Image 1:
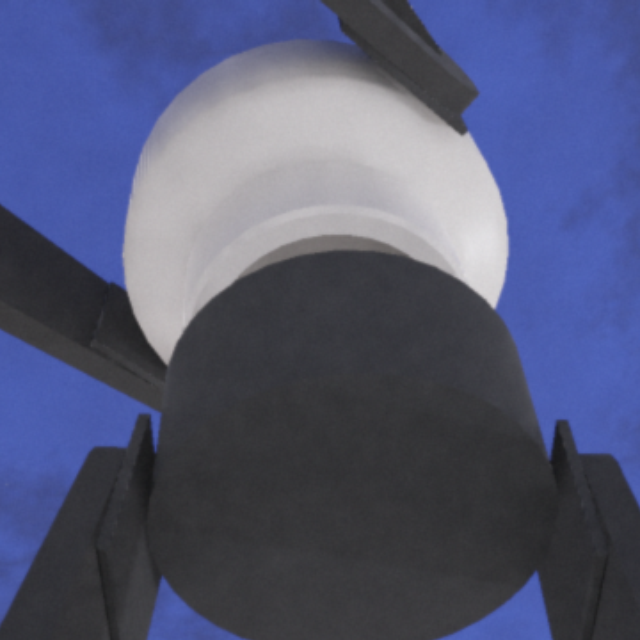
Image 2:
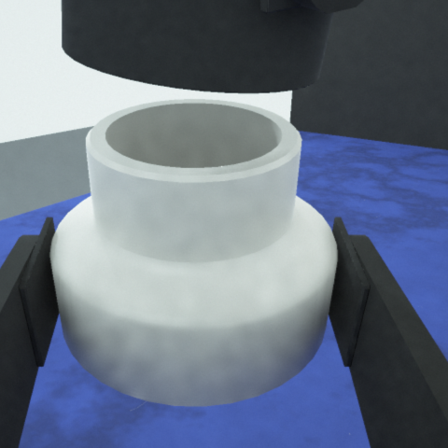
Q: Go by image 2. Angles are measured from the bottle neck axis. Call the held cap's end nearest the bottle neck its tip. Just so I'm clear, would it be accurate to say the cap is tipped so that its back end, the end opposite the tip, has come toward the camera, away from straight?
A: No
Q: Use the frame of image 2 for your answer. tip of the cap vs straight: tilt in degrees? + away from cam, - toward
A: -2°
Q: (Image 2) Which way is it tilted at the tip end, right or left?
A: left
